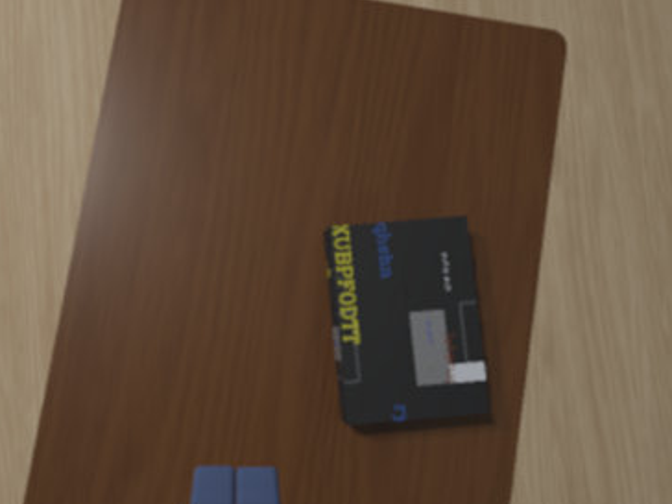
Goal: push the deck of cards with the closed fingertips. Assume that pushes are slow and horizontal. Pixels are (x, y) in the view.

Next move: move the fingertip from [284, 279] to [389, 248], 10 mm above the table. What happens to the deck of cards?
It slides, and turns clockwise by about 35° (seen from above).
